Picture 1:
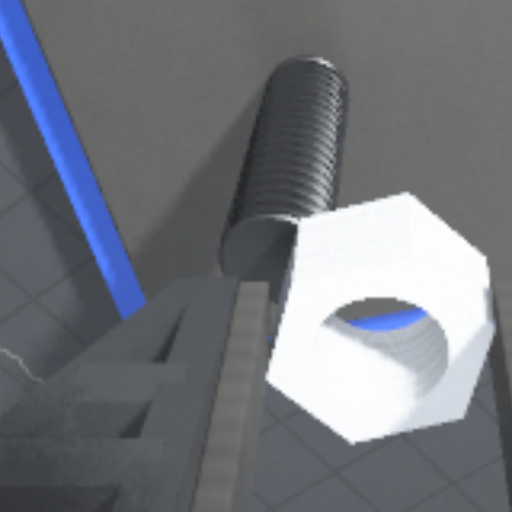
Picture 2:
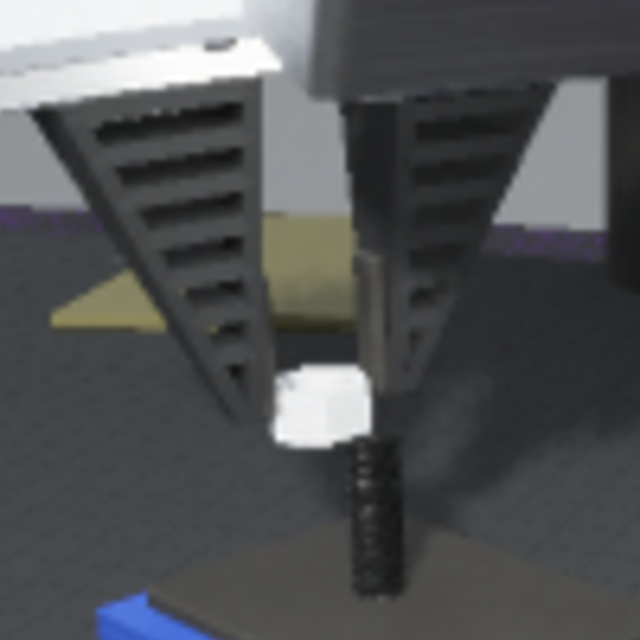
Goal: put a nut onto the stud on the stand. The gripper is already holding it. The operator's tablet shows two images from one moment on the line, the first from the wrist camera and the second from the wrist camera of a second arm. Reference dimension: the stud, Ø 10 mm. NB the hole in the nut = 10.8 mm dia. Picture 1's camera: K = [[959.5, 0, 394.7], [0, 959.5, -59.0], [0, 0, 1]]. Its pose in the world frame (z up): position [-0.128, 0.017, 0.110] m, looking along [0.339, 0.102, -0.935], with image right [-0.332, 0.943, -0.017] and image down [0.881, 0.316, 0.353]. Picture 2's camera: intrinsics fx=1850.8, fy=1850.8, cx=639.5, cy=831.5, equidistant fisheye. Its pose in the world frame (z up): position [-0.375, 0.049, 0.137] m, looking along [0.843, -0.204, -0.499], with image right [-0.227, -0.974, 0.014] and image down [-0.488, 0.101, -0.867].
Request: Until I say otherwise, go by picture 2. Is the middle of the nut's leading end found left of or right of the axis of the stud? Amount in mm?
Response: left, 8.8 mm
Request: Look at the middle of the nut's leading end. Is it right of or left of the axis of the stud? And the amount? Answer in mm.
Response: left, 8.8 mm
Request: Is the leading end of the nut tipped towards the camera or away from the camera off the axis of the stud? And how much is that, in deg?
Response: away, 1.6°
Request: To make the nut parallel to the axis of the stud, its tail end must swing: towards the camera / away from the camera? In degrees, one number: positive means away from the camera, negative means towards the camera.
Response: 1.6
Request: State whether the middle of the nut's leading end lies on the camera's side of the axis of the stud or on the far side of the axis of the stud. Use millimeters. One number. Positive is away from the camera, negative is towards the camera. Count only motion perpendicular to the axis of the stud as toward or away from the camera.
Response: -3.3
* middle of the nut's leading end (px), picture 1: [380, 280]
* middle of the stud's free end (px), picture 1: [273, 261]
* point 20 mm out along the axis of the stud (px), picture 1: [233, 457]
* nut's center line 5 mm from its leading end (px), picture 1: [380, 321]
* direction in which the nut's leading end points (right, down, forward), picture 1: [-0.01, -0.34, 0.94]
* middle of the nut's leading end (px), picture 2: [320, 429]
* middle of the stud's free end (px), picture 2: [372, 430]
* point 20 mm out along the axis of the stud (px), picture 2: [367, 317]
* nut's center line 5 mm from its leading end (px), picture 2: [318, 401]
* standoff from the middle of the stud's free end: 1.7 mm
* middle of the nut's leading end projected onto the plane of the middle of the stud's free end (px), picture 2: [320, 439]
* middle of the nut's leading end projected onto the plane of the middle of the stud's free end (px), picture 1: [381, 266]
